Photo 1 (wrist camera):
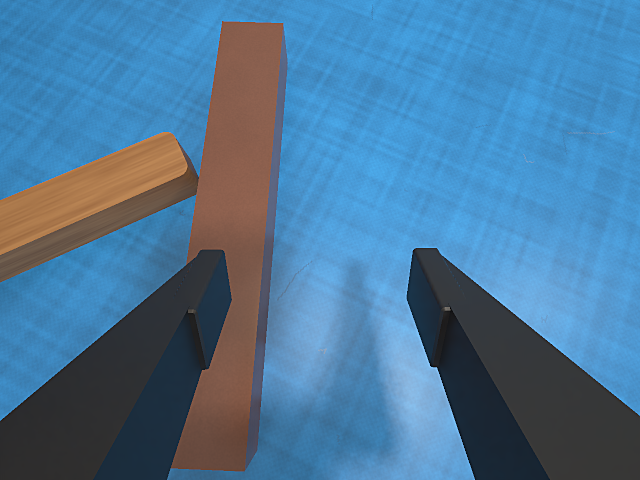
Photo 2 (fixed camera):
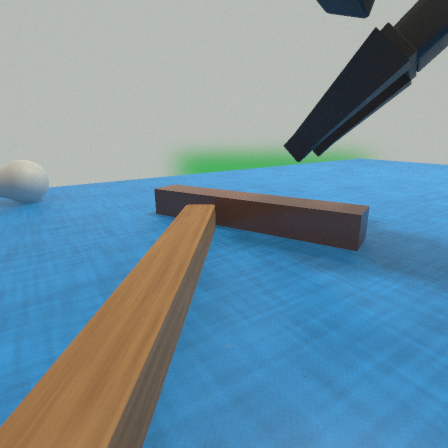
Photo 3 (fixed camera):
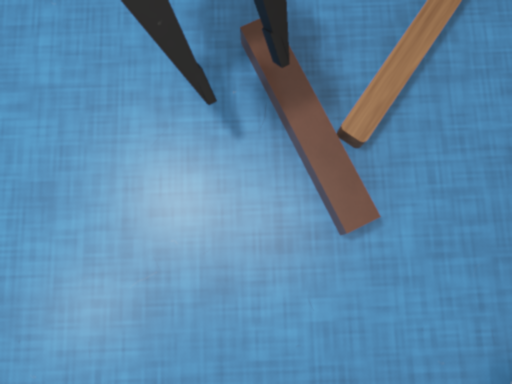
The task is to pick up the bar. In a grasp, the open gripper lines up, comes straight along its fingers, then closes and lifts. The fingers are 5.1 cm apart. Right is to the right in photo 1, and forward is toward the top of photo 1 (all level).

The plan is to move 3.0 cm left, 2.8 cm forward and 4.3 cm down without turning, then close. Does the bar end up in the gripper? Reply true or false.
true

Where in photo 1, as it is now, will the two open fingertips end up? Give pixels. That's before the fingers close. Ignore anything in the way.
(185, 228) and (307, 227)

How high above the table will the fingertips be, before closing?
1.8 cm
